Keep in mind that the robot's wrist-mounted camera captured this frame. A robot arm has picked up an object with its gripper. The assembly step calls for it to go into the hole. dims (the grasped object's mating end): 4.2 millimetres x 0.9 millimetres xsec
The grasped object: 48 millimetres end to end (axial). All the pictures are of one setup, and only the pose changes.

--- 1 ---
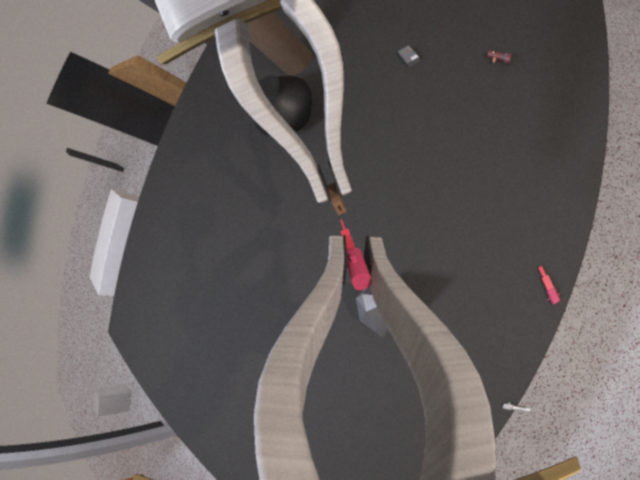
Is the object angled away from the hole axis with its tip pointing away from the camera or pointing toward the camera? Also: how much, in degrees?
away, 1.8°
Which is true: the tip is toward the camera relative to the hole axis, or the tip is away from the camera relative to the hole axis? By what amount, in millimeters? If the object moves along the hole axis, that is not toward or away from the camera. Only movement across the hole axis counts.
toward, 1 mm
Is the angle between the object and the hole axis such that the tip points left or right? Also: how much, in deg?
left, 1.4°
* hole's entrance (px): (339,208)
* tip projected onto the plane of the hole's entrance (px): (337,207)

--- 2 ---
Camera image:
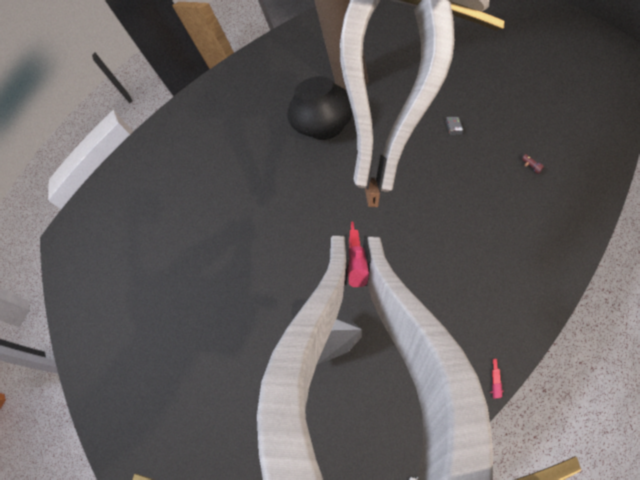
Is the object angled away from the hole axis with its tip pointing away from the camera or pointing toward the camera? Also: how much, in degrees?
away, 1.6°
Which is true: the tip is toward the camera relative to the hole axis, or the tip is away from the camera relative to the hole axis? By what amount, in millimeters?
away, 9 mm
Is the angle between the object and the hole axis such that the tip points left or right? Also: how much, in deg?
left, 1.2°
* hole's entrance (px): (374,200)
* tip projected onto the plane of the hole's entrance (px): (351,217)
